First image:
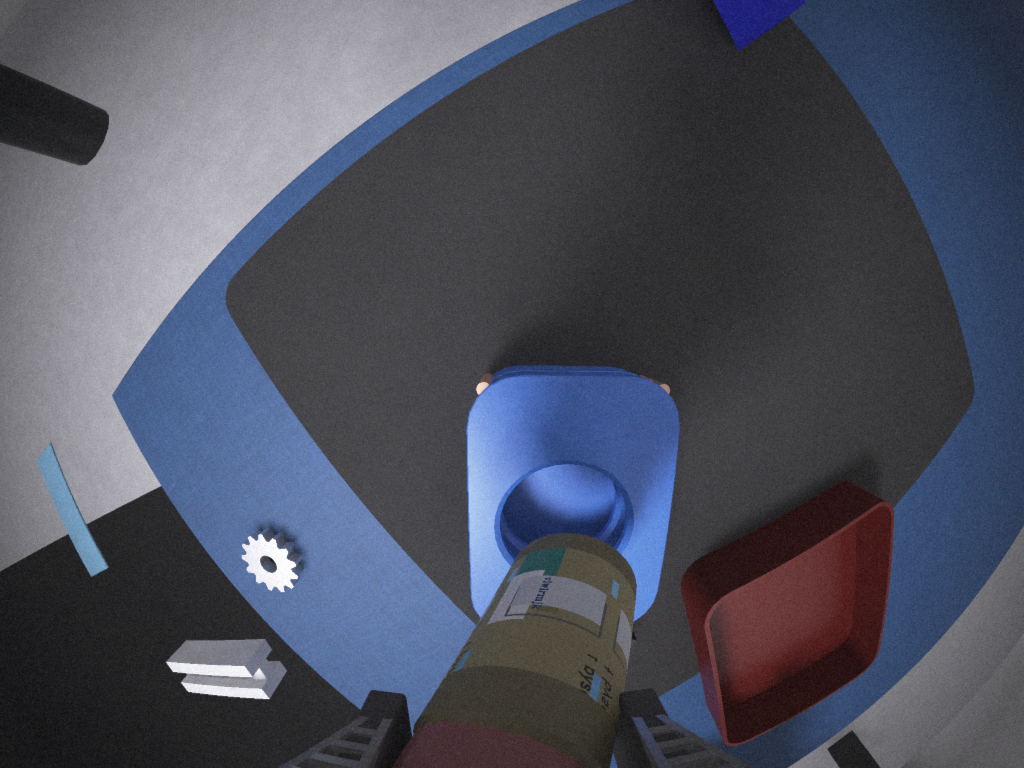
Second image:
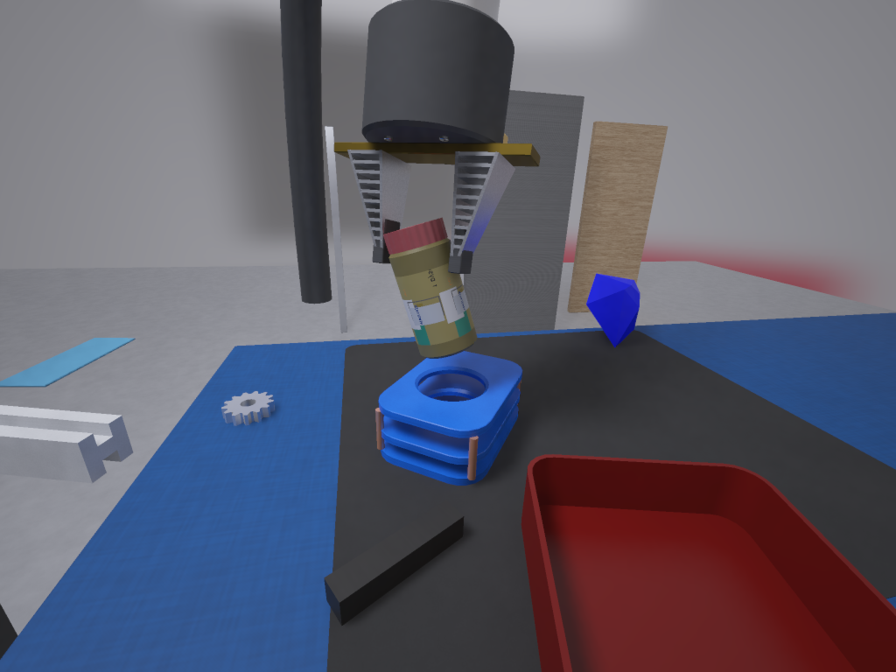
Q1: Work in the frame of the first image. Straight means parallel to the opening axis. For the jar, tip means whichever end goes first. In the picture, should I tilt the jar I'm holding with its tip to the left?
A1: Yes

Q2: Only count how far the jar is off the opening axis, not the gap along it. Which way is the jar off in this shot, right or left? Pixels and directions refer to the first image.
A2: It's off to the left.

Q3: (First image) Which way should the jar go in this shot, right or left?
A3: It should go right.

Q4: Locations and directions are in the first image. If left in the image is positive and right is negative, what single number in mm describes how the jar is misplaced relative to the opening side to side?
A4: +2 mm

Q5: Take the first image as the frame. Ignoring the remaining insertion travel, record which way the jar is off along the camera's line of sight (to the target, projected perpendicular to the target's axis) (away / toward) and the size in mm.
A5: Away, 5 mm

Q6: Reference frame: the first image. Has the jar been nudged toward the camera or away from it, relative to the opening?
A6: Away from it

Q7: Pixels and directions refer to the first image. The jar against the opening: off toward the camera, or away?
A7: away
